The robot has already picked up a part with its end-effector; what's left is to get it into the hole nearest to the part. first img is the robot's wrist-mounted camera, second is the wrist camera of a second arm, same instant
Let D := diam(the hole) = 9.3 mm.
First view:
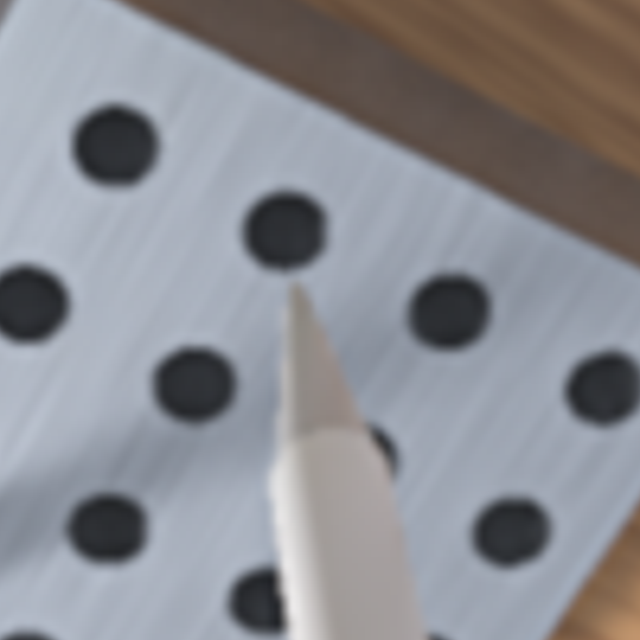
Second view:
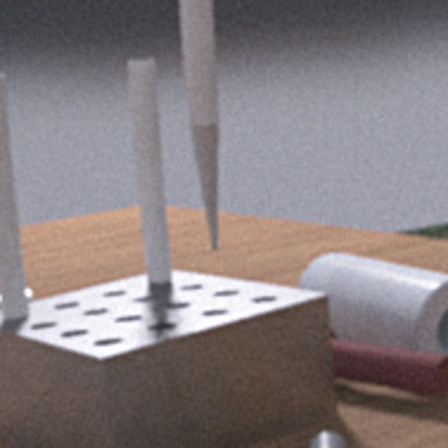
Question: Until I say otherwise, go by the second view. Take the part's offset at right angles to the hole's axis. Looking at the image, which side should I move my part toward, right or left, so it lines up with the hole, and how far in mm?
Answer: Left, 1.8 mm

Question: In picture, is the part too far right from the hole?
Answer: Yes

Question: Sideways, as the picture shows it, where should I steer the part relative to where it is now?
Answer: Further left
